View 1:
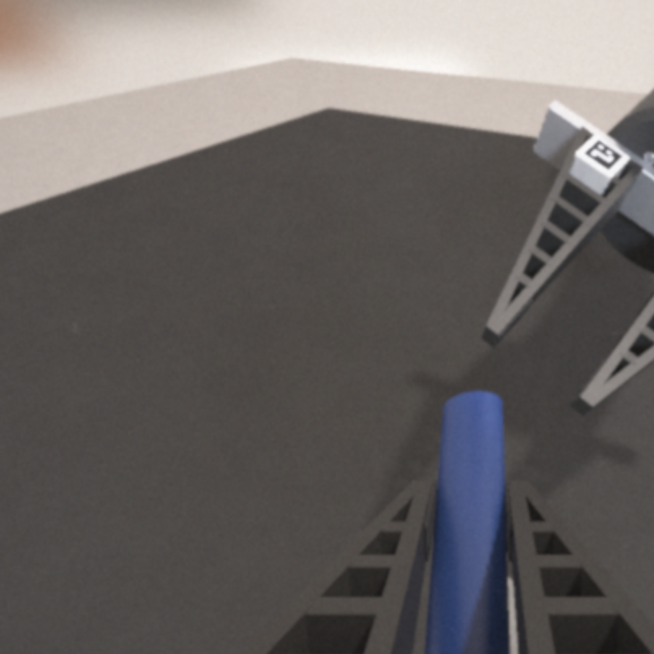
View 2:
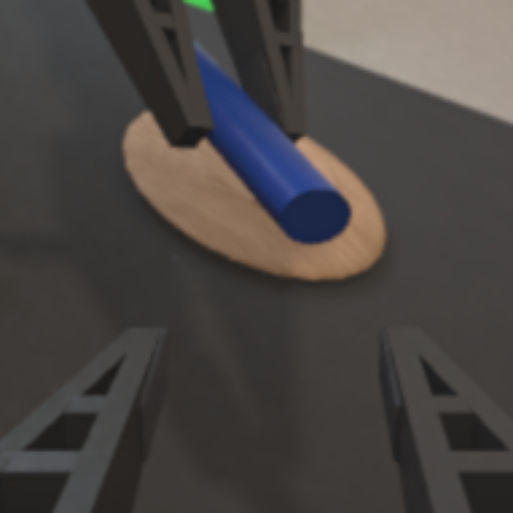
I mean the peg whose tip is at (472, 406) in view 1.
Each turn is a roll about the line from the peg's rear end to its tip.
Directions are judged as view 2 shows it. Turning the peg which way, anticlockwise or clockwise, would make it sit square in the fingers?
Anticlockwise
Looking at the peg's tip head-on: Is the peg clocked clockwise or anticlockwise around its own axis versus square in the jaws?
Clockwise
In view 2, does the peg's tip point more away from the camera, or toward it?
Toward
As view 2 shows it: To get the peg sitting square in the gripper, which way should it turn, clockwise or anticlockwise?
Anticlockwise
